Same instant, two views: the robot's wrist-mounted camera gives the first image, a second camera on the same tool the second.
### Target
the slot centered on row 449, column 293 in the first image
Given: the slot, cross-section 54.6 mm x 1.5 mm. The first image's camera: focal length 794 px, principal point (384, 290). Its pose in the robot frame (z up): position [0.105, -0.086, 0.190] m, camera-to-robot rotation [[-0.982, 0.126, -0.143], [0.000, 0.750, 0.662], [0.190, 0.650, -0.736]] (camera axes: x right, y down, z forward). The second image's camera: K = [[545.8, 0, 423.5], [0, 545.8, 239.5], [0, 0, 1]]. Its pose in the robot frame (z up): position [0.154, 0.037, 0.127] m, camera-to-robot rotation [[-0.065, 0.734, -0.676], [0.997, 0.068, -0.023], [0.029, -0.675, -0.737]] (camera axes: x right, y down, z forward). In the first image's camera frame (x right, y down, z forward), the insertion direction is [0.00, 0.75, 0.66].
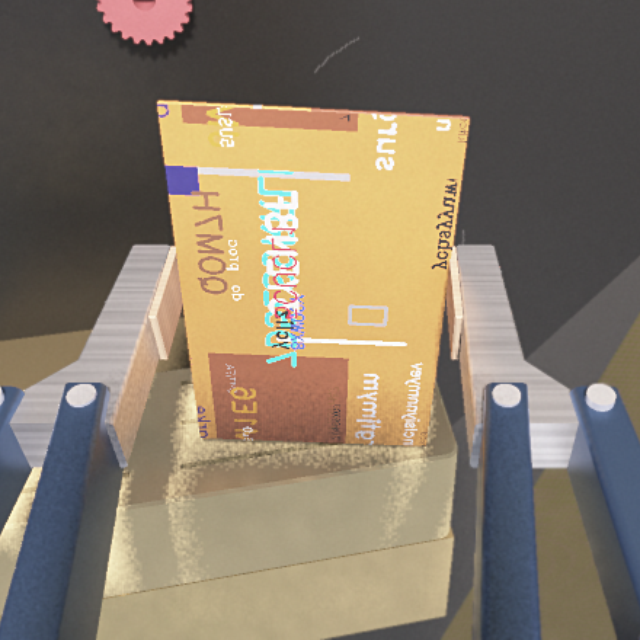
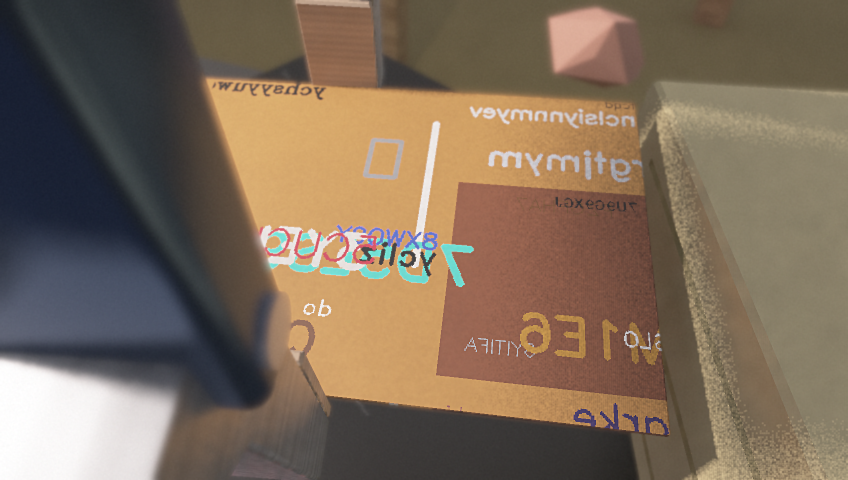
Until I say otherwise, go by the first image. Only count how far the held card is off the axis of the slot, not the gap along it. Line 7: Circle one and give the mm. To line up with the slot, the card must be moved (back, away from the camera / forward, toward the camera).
Back, away from the camera, 3 mm
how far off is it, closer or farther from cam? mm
closer, 3 mm
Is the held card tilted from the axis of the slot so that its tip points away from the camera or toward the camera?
Toward
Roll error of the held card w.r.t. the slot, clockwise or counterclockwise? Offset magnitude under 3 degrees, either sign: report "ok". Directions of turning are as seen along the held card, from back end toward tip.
Clockwise
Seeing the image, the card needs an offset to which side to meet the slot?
The left
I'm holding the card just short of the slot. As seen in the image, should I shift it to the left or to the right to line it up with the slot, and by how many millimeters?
To the left, 5 mm
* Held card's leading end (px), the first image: (313, 441)
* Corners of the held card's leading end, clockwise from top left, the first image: (206, 436), (420, 443), (420, 446), (206, 438)
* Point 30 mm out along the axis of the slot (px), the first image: (283, 365)
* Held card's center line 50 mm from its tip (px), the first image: (314, 274)
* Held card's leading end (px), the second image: (649, 240)
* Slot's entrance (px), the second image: (691, 284)
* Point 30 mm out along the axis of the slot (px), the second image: (478, 270)
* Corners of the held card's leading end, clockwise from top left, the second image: (636, 108), (670, 423), (667, 425), (635, 112)
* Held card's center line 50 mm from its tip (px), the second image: (308, 212)
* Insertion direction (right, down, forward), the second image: [1.00, 0.07, -0.02]
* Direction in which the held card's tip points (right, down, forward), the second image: [0.99, 0.08, -0.10]
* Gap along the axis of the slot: 6 mm
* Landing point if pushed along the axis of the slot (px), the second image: (691, 243)
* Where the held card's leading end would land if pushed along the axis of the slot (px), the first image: (315, 456)
